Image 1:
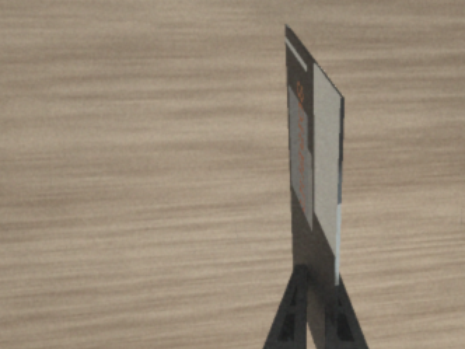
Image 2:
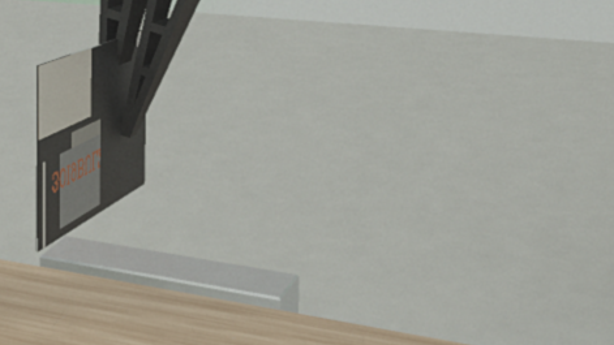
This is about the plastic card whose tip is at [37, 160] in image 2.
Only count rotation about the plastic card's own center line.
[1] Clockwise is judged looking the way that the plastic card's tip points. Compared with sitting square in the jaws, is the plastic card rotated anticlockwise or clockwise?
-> clockwise
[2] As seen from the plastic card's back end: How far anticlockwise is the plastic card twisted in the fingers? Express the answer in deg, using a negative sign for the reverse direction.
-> -14
